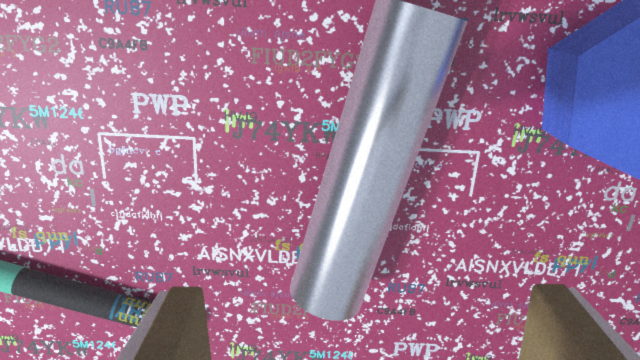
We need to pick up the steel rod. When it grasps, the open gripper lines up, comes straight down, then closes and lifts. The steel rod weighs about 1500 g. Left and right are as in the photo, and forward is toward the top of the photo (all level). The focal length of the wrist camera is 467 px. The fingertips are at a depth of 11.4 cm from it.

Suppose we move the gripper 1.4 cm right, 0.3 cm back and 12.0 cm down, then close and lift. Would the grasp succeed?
No.

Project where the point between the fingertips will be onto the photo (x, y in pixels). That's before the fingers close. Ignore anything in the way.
[372, 166]
